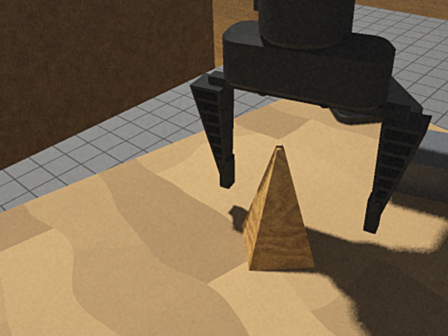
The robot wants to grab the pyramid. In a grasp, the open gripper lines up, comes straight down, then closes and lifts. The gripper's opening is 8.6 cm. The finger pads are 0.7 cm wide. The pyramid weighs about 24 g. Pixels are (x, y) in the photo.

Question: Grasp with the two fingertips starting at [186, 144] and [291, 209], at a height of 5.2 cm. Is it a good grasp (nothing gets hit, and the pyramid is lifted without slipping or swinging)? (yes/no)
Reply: no
